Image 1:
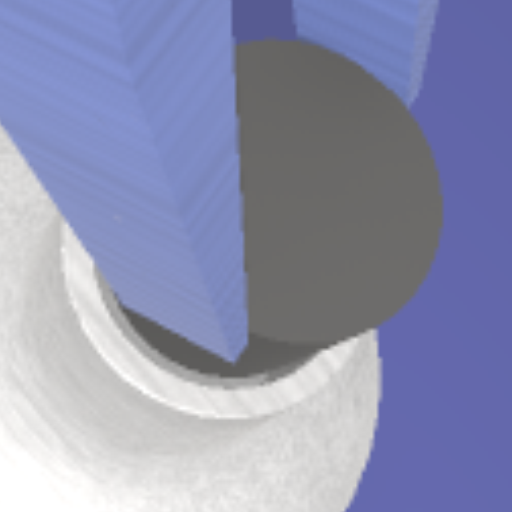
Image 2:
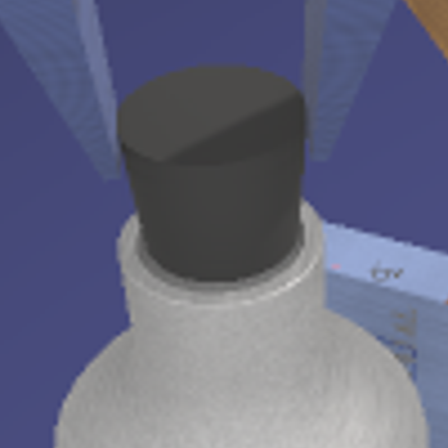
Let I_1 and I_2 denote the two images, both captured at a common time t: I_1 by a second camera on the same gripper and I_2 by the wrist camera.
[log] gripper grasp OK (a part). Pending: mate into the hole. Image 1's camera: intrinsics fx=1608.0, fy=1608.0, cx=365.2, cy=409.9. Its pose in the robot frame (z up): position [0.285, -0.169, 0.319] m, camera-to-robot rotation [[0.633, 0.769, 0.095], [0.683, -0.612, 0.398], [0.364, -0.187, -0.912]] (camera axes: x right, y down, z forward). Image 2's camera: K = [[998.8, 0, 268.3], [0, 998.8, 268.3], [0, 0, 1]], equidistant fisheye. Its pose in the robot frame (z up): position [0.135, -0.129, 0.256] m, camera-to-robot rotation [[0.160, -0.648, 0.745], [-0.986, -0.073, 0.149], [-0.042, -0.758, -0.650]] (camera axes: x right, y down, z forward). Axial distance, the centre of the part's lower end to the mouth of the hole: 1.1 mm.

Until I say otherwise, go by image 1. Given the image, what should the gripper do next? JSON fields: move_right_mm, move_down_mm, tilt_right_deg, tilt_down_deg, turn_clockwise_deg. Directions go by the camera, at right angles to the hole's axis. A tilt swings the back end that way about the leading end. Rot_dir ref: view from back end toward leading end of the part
{"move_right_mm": 0.2, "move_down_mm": -0.3, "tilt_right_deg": 0, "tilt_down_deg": 0, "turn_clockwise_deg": 0}
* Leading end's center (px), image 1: (225, 258)
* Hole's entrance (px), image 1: (224, 258)
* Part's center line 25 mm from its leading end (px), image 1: (292, 194)
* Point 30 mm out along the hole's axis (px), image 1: (305, 180)
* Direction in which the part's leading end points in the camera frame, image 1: [-0.36, 0.19, 0.91]
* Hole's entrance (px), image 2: (220, 236)
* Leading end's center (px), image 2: (221, 231)
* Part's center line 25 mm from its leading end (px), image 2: (211, 119)
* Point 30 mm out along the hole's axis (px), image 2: (208, 100)
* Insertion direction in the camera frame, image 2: [0.04, 0.76, 0.65]
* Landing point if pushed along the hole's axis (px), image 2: (222, 235)
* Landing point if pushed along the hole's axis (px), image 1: (222, 261)
